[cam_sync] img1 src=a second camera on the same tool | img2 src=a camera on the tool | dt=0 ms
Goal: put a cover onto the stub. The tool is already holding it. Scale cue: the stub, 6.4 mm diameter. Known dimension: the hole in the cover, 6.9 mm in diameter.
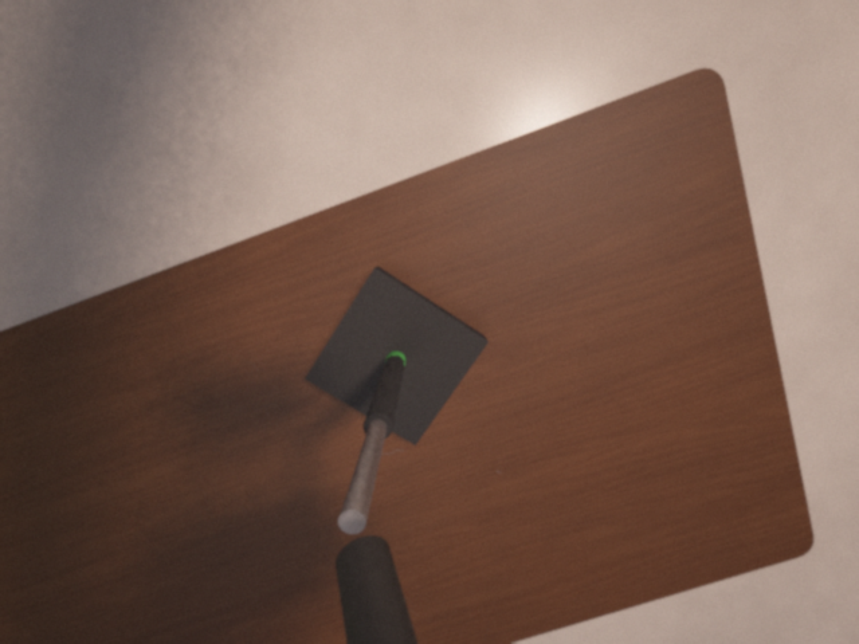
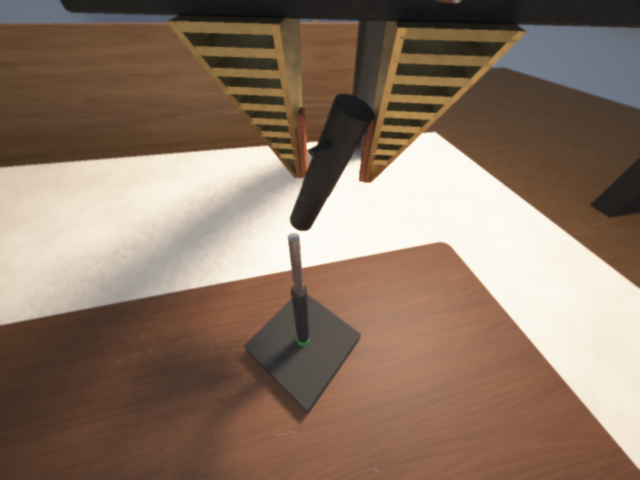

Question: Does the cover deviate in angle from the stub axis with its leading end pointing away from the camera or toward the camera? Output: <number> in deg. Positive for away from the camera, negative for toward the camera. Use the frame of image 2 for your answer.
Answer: +14
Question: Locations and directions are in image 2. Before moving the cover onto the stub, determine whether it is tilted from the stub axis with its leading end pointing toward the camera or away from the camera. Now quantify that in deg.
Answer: away, 14°
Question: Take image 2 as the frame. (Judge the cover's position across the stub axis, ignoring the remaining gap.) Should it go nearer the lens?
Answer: No
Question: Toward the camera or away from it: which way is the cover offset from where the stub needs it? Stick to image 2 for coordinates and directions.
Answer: Toward
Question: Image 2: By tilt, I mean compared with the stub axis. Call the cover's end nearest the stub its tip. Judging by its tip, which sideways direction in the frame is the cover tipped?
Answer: Left
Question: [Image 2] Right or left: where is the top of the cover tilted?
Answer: right
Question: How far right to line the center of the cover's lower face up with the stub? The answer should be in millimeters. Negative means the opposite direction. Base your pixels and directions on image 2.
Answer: -4.1
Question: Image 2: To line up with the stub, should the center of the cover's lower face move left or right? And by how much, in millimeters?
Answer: left, 4.1 mm
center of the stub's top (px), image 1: (352, 522)
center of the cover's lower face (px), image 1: (362, 555)
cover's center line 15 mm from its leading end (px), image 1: (379, 630)
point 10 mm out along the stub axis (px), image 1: (343, 555)
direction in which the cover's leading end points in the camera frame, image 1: [-0.34, -0.34, 0.88]
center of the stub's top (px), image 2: (293, 236)
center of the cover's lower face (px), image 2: (301, 221)
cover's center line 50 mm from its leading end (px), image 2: (345, 126)
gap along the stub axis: 10.4 mm
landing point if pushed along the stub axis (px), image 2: (302, 237)
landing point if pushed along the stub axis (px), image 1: (370, 521)
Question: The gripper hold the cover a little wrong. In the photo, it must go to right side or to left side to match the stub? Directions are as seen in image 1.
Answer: Left side
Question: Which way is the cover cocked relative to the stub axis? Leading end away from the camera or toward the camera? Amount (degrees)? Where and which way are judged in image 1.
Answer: toward, 5°
